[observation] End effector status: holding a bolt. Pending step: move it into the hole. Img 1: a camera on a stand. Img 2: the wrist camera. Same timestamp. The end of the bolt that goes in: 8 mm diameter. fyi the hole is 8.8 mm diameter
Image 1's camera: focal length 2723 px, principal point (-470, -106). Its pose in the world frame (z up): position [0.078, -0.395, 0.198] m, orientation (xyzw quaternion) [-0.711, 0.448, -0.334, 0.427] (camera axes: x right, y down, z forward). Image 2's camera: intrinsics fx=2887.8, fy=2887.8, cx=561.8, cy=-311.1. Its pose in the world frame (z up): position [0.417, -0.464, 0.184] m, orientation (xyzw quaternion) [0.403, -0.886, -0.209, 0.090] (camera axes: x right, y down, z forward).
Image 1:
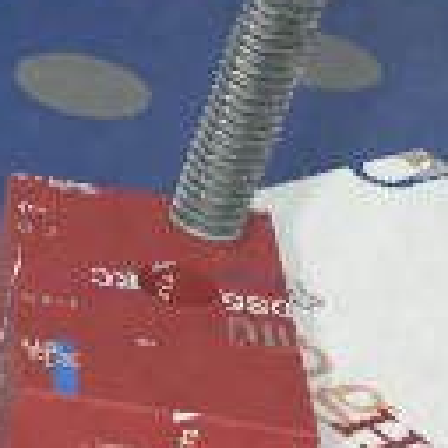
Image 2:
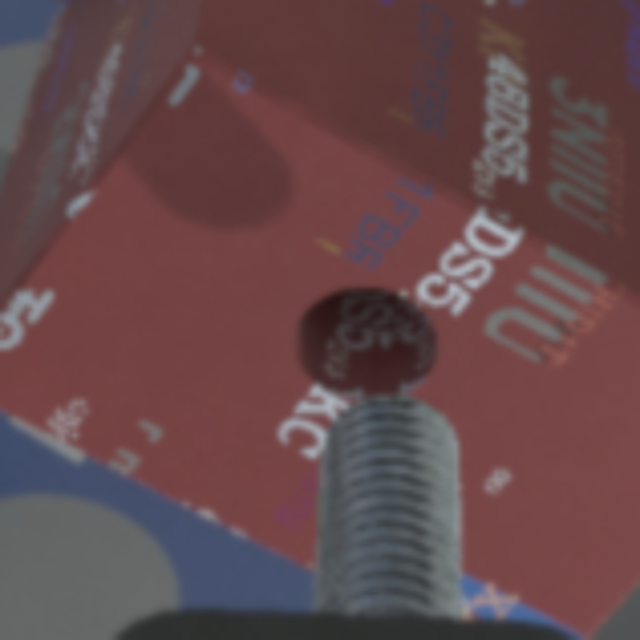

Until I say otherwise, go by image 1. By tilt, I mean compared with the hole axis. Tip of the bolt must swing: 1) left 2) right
2

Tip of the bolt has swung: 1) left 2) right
1

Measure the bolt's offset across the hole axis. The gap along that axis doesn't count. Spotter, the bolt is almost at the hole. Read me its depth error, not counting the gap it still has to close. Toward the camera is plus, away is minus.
+1.5 mm
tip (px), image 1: (204, 223)
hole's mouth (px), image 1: (177, 285)
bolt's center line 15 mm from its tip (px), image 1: (247, 102)
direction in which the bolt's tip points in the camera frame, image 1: [-0.20, 0.89, 0.42]
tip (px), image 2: (389, 447)
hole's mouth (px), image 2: (366, 344)
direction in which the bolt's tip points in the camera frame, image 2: [-0.05, -0.36, 0.93]
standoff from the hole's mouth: 9.0 mm
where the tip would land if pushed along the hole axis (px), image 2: (398, 347)
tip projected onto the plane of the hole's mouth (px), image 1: (188, 294)
